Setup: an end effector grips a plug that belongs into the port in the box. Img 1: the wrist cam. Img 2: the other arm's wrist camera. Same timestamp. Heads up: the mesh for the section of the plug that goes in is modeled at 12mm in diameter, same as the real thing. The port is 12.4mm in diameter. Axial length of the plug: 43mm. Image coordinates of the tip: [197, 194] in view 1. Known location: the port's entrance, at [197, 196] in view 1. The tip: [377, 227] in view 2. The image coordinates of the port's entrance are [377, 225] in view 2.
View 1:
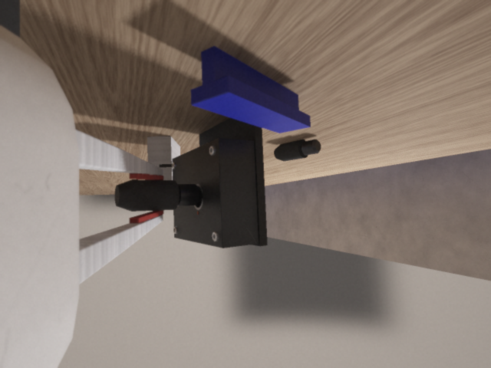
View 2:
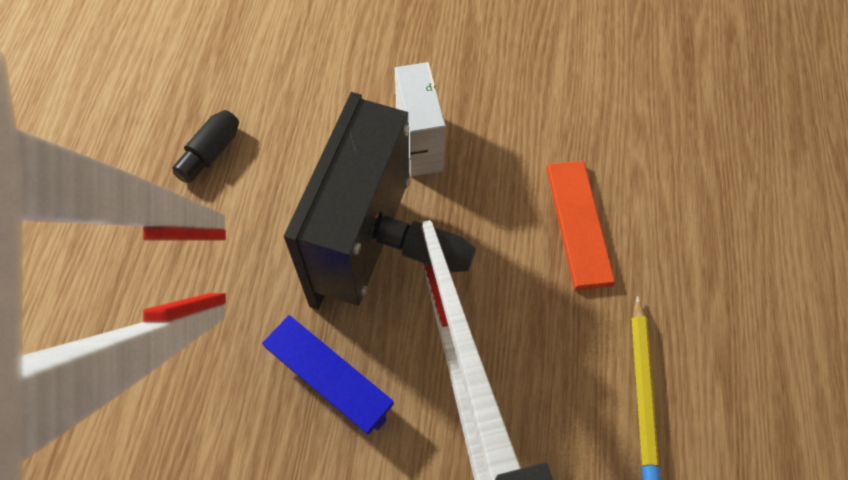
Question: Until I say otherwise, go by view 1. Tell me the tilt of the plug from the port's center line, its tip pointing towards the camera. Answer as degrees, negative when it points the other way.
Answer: -2
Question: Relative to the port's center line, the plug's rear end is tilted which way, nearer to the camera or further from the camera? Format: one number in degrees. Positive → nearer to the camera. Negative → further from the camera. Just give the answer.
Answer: 2
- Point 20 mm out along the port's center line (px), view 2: [421, 239]
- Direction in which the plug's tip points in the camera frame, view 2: [-0.94, -0.32, 0.14]
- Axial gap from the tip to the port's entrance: 0.3 mm
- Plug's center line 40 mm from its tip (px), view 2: [466, 257]
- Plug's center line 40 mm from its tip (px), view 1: [122, 195]
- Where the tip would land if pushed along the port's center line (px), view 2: [377, 227]
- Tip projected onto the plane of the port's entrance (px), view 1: [198, 194]
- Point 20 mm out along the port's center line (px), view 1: [162, 197]
